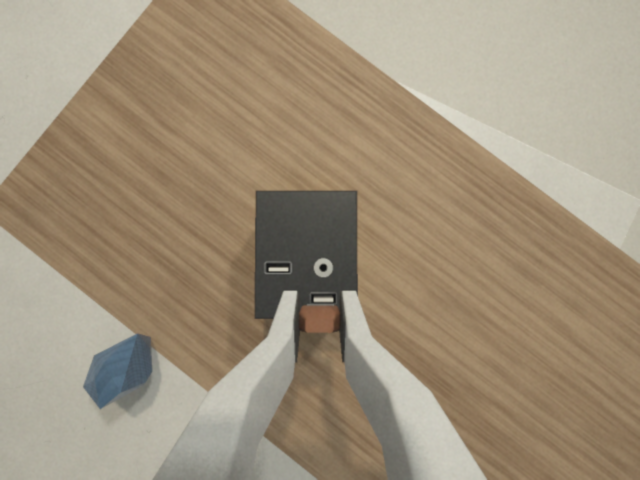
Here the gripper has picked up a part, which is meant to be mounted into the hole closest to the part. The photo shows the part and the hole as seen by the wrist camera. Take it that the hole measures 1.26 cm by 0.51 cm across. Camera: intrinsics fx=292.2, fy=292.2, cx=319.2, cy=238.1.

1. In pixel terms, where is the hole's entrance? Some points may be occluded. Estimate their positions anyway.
(323, 298)
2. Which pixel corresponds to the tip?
(320, 308)
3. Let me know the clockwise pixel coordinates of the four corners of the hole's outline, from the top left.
(310, 293), (335, 293), (335, 303), (310, 303)
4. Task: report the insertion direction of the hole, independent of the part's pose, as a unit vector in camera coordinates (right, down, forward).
[0.00, 0.04, 1.00]
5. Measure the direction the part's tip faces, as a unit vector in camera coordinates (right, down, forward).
[0.01, 0.04, 1.00]
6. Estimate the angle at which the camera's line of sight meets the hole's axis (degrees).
9
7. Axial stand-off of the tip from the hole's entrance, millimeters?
Hard to tell from nearly end-on: probably 2 to 18 mm. A side view would help.
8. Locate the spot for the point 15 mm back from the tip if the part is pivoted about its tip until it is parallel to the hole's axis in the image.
(320, 316)
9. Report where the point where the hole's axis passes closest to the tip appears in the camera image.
(323, 303)
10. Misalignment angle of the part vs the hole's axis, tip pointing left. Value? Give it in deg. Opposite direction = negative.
-1
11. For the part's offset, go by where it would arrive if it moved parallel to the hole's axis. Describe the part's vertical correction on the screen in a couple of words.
Move it up
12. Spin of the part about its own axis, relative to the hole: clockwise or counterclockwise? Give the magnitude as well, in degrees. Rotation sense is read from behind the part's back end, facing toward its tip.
0 degrees
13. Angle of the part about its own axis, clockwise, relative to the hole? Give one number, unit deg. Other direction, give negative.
0
